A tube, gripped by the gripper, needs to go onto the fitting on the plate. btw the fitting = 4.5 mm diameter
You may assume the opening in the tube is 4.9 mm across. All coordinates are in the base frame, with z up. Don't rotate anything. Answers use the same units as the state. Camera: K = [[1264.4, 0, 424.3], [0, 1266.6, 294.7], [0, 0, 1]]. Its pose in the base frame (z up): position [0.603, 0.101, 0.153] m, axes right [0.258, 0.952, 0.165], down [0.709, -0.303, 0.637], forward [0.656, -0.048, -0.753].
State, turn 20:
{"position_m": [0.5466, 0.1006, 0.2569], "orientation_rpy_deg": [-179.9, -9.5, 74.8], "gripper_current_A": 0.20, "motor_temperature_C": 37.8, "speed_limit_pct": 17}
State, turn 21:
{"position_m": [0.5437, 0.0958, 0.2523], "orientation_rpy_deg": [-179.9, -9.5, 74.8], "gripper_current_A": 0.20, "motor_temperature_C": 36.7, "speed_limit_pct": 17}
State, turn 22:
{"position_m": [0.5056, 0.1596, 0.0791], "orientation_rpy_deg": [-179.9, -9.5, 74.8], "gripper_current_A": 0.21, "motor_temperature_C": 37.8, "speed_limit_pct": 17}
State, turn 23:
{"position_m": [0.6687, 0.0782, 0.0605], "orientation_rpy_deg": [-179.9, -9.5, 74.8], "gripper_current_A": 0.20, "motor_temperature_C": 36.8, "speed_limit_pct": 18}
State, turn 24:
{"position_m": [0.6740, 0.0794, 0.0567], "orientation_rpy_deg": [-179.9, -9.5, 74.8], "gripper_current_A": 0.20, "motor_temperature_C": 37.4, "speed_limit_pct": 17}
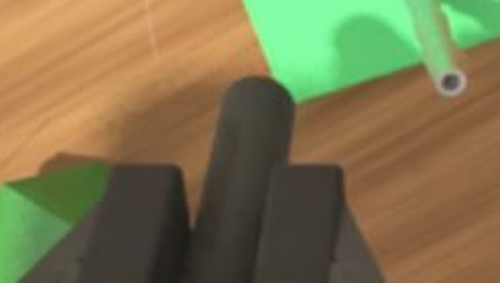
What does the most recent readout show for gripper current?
0.20 A
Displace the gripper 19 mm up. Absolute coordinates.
[0.6740, 0.0794, 0.0757]
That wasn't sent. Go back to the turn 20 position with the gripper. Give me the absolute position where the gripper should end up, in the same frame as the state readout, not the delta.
[0.5466, 0.1006, 0.2569]
